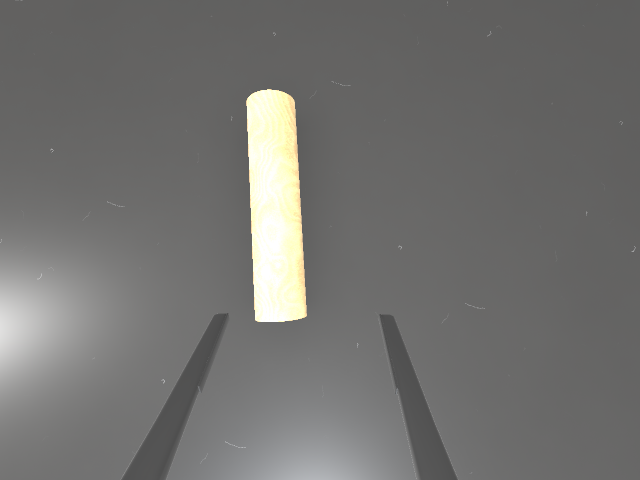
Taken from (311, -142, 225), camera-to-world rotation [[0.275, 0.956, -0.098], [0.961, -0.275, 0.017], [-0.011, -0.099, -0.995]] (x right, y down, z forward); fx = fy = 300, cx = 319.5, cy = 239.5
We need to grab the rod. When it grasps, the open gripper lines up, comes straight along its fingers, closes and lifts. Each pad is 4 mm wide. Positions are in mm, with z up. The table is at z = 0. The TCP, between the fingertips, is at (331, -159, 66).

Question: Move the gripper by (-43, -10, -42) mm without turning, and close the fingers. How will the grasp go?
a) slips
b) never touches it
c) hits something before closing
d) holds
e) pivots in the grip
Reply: d

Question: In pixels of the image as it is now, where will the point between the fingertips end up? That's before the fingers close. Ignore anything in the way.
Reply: (276, 247)

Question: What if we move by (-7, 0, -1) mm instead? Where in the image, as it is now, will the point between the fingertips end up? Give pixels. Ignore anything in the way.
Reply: (300, 303)

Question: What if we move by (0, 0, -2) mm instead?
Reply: (304, 315)

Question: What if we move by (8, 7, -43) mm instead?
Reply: (321, 315)

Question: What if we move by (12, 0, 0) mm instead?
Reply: (310, 339)

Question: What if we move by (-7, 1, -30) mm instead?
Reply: (305, 296)

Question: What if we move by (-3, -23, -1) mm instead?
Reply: (260, 323)
